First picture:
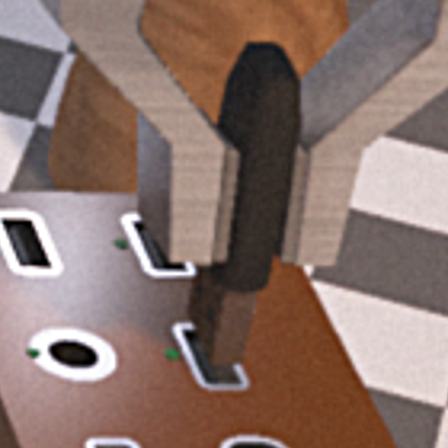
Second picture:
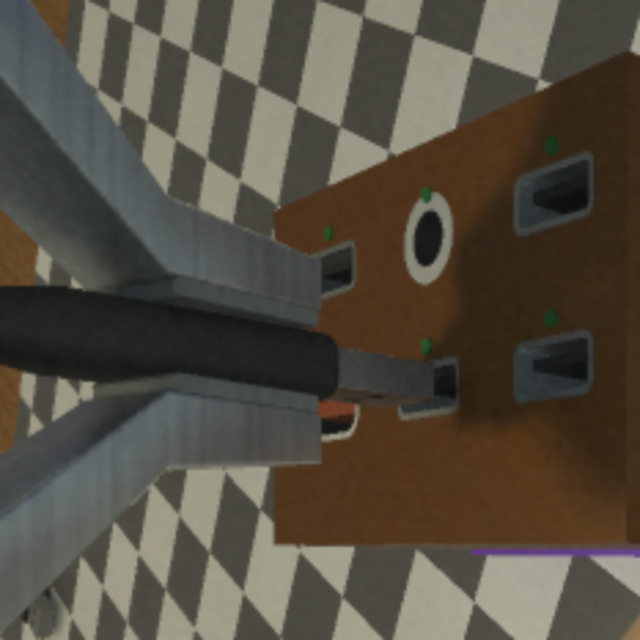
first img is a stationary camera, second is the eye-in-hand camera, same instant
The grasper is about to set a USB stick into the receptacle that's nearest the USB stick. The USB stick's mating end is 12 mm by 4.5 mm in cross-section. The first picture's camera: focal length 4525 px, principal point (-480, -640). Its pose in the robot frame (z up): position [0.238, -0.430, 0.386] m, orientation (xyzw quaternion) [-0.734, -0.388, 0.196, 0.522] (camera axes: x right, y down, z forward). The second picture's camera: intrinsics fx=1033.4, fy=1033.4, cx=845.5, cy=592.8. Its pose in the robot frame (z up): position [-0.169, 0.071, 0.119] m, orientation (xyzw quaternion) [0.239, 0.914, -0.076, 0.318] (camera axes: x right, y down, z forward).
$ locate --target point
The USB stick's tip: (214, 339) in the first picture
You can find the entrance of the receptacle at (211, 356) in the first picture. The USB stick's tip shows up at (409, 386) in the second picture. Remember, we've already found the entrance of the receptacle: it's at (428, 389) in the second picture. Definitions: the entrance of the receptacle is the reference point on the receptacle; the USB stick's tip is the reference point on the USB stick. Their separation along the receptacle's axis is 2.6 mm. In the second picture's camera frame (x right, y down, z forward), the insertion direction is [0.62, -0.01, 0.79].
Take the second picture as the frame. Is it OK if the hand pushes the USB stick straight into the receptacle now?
Yes. It's lined up and straight, so push it straight in.
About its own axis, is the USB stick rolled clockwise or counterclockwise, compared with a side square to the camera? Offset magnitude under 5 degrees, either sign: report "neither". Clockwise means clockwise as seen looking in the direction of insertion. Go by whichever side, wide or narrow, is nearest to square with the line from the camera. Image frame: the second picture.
Counterclockwise
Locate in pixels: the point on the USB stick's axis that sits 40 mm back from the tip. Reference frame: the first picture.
(268, 80)
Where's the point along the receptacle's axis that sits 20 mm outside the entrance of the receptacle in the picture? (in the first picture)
(237, 229)
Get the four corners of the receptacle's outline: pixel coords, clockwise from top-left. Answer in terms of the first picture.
(178, 328), (216, 328), (243, 385), (205, 385)
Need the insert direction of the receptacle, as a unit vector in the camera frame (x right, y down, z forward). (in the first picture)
[-0.12, 0.92, 0.38]
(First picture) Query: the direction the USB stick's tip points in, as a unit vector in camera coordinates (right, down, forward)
[-0.12, 0.92, 0.38]
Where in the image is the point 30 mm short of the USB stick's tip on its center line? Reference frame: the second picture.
(130, 344)
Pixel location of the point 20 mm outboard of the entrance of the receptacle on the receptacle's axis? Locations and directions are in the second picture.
(260, 364)
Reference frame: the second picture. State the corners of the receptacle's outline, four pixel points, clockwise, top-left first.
(401, 374), (455, 363), (455, 406), (401, 414)
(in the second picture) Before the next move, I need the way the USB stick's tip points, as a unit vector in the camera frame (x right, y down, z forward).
[0.62, -0.01, 0.79]
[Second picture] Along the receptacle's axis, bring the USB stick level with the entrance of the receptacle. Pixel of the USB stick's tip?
(429, 389)
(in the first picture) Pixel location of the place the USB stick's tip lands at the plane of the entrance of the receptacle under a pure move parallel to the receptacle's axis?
(210, 355)
